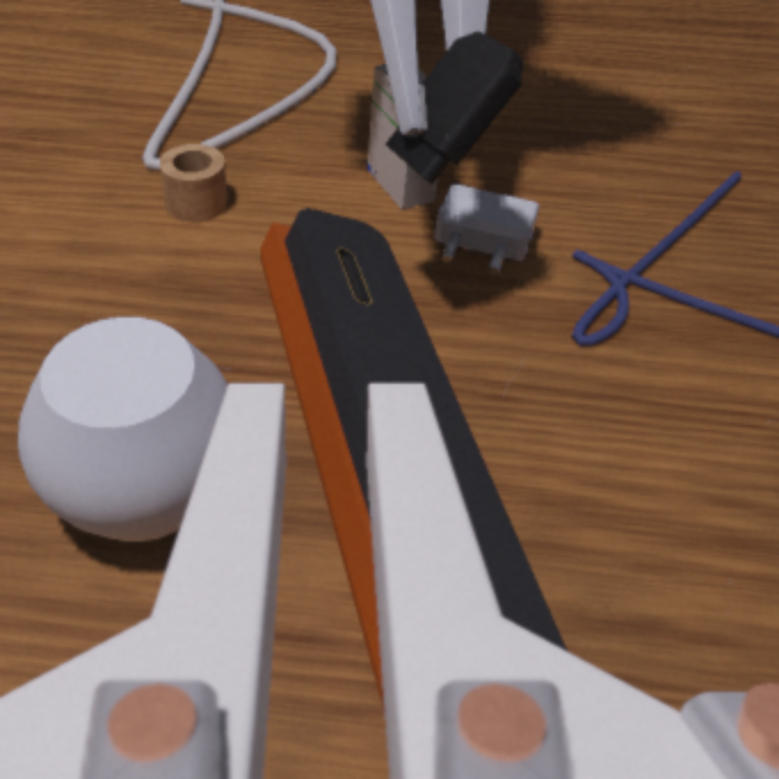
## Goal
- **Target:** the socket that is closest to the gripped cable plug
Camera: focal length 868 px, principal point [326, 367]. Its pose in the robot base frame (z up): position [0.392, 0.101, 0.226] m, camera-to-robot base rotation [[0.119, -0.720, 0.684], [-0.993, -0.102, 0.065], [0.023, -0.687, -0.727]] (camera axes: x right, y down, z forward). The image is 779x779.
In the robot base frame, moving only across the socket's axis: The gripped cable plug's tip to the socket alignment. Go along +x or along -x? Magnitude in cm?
0.43 cm -x
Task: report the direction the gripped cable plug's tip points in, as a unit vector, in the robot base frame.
[-0.43, 0.54, -0.72]
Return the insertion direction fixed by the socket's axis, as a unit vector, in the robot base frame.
[-0.14, 0.39, -0.91]
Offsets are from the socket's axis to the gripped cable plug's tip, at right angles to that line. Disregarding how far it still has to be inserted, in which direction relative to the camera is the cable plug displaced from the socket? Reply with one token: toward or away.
away
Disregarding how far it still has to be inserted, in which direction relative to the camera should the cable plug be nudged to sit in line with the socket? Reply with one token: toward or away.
toward
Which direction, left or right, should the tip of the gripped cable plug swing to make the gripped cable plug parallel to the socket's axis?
Right
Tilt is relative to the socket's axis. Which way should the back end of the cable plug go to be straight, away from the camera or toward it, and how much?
Toward the camera, 21 degrees.
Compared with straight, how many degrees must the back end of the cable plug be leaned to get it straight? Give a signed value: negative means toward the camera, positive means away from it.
-21°
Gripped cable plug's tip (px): [407, 164]
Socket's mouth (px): [354, 275]
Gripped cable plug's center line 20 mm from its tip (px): [446, 114]
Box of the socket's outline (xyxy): [336, 247, 372, 304]
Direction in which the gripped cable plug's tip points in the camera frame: [-0.61, 0.75, 0.26]
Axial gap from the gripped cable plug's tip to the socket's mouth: 4.51 cm
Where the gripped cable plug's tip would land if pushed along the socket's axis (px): [348, 266]
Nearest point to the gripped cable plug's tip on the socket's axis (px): [414, 173]
